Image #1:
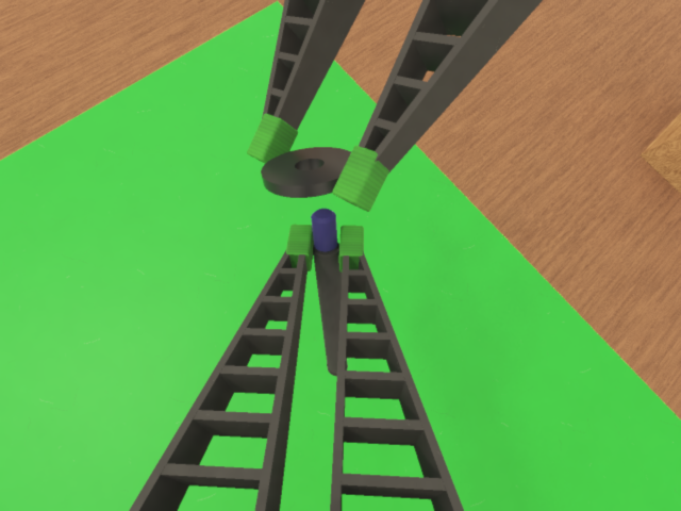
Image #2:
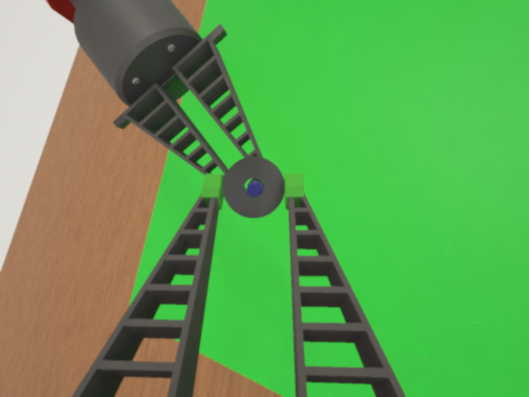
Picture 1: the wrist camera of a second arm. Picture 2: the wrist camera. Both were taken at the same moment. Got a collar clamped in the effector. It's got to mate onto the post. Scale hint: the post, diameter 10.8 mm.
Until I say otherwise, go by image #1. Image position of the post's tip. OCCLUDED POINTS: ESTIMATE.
[323, 213]
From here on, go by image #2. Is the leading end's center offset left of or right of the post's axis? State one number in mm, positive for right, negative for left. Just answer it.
0.4
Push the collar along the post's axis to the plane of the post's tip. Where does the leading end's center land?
[255, 184]
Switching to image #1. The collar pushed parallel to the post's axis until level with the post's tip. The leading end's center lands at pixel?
[315, 217]
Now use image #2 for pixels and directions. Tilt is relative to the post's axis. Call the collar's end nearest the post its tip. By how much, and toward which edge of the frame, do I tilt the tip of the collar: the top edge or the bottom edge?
2° toward the bottom edge
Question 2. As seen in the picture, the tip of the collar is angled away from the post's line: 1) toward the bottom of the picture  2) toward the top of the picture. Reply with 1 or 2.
2
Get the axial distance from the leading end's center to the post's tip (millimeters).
19.2
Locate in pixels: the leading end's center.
[253, 186]
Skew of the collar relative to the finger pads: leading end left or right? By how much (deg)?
Hard to tell from this view: probably between 26° left and 5° right. I'd look again from closer, or from another side.
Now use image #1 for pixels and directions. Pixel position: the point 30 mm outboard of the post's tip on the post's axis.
[316, 145]
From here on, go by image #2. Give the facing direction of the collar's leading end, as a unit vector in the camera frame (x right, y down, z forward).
[-0.07, -0.13, 0.99]
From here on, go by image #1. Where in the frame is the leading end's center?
[311, 175]
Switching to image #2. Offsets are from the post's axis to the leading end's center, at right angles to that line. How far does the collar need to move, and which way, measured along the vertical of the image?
4.0 mm toward the bottom
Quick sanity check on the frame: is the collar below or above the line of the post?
Above
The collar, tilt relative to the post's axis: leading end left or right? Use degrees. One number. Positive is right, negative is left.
-5
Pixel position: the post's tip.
[254, 190]
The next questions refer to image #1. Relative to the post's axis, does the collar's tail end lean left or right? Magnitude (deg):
2° left
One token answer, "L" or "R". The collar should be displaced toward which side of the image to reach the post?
R
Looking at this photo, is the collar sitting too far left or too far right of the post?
It's sitting too far left.
